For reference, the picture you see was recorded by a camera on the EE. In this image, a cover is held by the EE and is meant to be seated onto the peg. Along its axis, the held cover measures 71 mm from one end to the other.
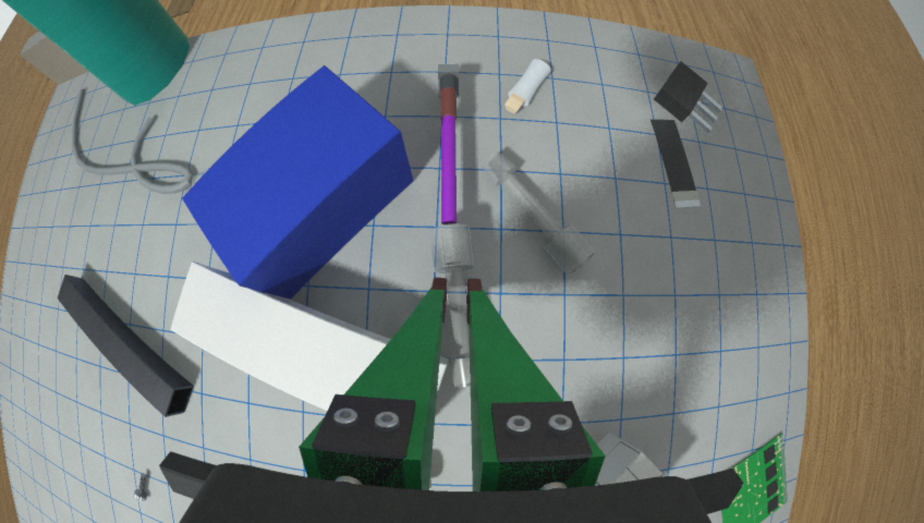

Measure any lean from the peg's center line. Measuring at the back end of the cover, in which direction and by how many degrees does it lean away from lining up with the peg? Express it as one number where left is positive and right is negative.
-6°

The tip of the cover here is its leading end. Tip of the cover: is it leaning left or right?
Left.
